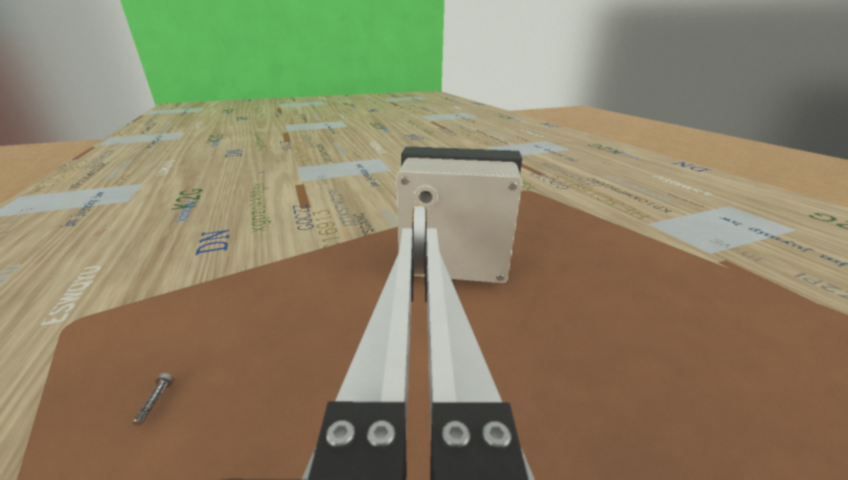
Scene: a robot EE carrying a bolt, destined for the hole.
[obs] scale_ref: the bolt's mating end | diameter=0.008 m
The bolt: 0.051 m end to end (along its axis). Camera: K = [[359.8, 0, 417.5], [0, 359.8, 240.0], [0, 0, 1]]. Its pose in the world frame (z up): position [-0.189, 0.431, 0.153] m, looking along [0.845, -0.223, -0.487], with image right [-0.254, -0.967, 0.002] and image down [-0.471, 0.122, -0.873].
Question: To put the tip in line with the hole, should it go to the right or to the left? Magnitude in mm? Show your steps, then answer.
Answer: Tip at (419, 210), hole at (425, 197)
Gap along the axis ≈ 22.7 mm
Pushed straight in, it lands at (424, 195)
Its miss has a component of 1.8 px to the left
Scale that way ≈ 1.62 px/mm
Offset = 1.8 / 1.62 = 1.1 mm
So: Right, 1.1 mm
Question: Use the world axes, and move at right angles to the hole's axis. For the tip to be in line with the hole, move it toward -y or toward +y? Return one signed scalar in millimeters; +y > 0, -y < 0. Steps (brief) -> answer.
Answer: Move to the right ≈ 1.1 mm, along [-0.37, -0.89, -0.28]
Move further from the camera ≈ 1.1 mm, along [0.11, 0.26, -0.96]
y: 1.1 × -0.89 + 1.1 × 0.26 = -0.7 mm
So: -0.7
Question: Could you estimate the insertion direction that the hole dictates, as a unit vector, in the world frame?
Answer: [0.92, -0.39, 0.00]
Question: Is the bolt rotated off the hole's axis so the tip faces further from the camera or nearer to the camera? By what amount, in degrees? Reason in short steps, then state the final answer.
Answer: If it were straight, the bolt would be seen about 26° from end-on
It's seen about 24° from end-on
Its back end leans 26 - 24 = 2° nearer to the camera, so its tip points further from the camera
So: Further, 2 degrees
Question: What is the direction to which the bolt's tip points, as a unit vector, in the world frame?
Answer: [0.97, -0.26, -0.01]
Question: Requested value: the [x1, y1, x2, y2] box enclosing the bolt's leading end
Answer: [412, 204, 426, 216]
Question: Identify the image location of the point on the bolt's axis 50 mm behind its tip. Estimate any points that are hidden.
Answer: (419, 256)
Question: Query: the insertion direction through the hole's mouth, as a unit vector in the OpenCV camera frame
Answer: [0.14, -0.48, 0.86]
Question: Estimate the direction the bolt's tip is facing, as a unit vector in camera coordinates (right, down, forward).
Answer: [0.01, -0.48, 0.88]
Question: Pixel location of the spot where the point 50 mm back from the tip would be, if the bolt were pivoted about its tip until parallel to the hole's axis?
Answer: (404, 256)
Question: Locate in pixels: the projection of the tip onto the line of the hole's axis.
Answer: (420, 212)
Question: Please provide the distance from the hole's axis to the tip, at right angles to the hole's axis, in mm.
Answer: 1.5 mm
